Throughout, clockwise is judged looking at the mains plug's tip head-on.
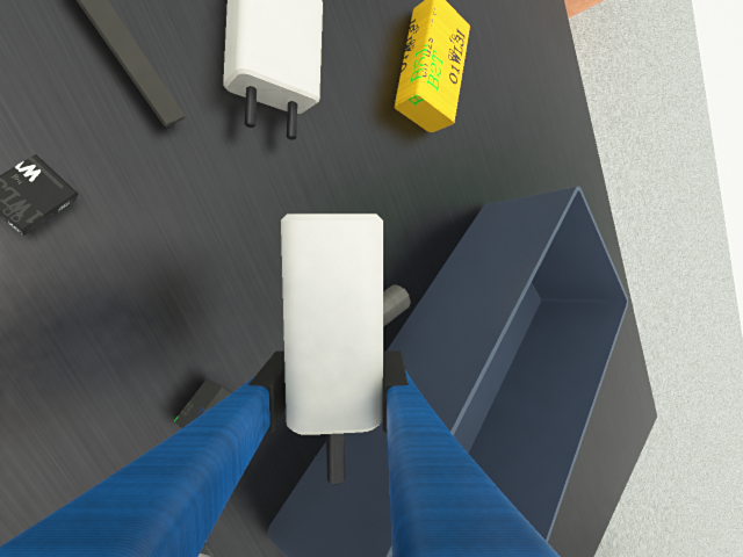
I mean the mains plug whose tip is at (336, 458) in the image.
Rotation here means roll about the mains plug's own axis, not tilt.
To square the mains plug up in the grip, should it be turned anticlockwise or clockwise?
anticlockwise
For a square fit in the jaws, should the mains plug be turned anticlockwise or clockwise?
anticlockwise
